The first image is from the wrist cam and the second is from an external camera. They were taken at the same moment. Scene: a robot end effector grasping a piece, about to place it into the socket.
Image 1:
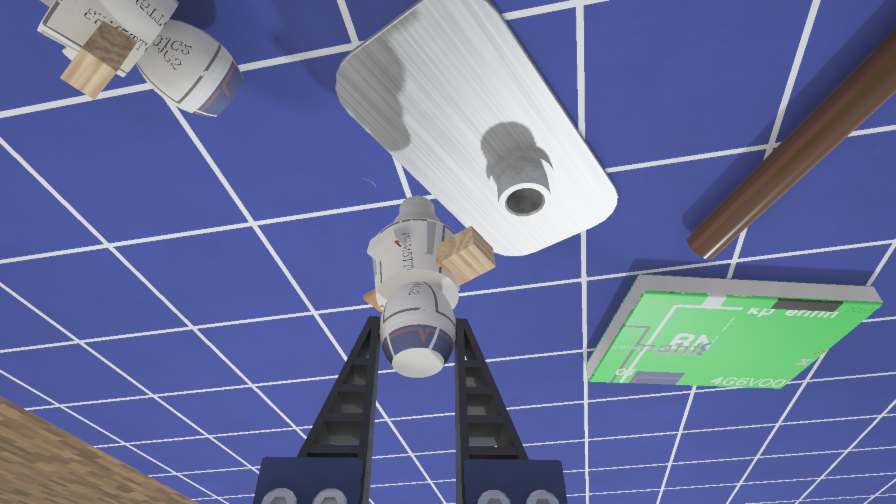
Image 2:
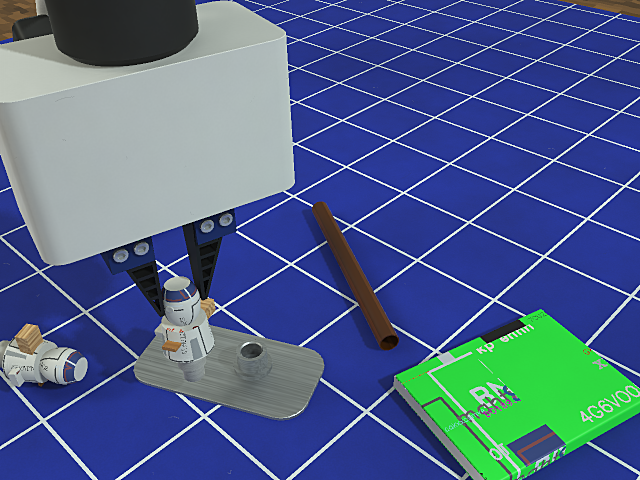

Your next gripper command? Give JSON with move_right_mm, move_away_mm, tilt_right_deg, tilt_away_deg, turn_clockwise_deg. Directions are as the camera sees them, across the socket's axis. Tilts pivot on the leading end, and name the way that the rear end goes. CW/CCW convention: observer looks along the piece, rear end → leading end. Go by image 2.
{"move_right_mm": 27.7, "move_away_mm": 11.3, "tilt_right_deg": 0, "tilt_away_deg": -6, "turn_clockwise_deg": 0}
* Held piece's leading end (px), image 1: [417, 208]
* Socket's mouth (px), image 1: [524, 202]
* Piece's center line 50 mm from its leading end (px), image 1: [418, 361]
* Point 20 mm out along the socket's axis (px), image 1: [532, 258]
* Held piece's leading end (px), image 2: [194, 375]
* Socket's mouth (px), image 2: [251, 349]
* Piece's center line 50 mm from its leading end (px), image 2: [177, 284]
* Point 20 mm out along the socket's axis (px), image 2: [247, 318]
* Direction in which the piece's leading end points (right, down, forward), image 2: [0.05, 0.86, 0.51]
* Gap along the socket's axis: 1.8 mm
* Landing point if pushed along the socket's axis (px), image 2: [195, 377]
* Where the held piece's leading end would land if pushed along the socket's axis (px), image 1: [417, 204]
